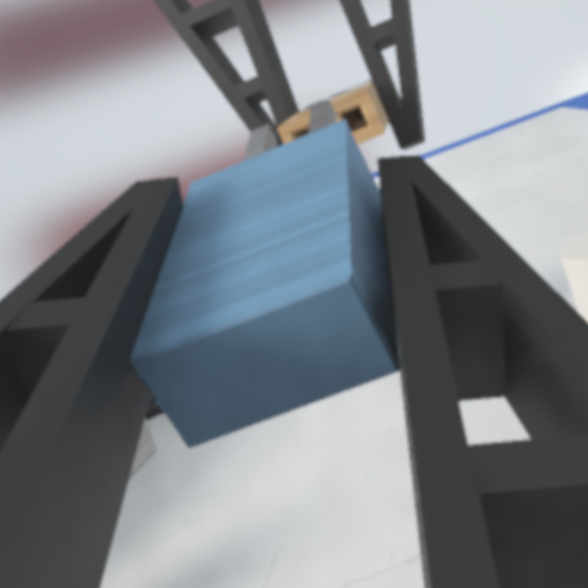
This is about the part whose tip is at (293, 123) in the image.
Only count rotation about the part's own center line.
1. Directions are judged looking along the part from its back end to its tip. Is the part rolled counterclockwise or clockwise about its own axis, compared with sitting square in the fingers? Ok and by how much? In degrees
Counterclockwise, 19 deg
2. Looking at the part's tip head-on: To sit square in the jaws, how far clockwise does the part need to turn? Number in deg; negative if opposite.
-19
